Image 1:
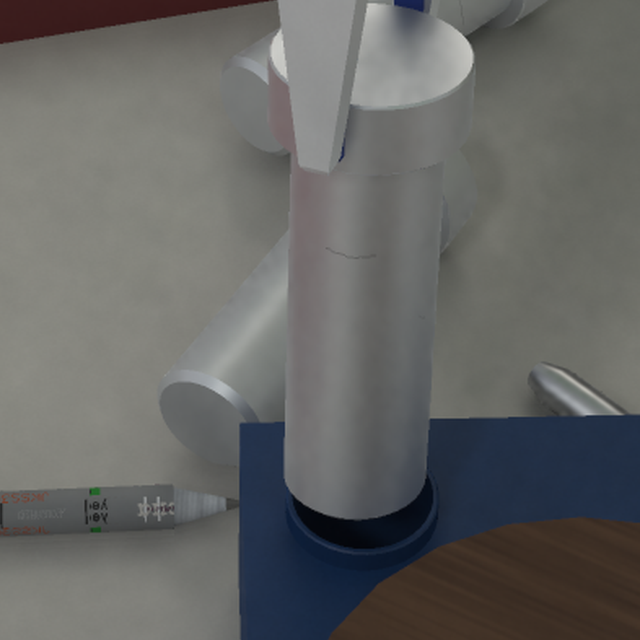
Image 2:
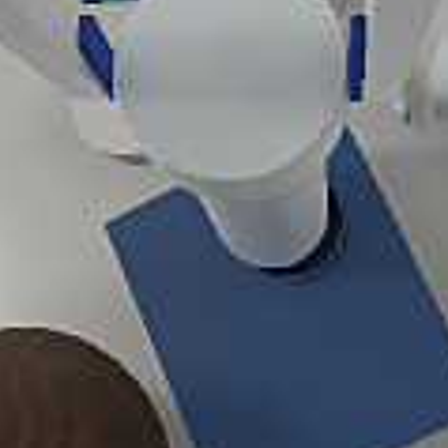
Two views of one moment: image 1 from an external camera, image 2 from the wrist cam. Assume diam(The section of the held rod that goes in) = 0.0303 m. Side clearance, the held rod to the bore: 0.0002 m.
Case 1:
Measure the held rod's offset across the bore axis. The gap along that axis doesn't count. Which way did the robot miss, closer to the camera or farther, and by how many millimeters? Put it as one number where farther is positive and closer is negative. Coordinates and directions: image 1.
-2.3 mm
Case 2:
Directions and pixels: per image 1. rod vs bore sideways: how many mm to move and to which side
1.9 mm, right
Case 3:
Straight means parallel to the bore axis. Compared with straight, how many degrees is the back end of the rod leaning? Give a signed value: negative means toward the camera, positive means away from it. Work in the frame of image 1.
+9°
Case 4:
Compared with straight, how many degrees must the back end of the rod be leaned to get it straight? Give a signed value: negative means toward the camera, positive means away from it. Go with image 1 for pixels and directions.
-9°
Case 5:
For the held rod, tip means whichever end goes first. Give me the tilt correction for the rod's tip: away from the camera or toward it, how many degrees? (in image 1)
Away from the camera, 9°
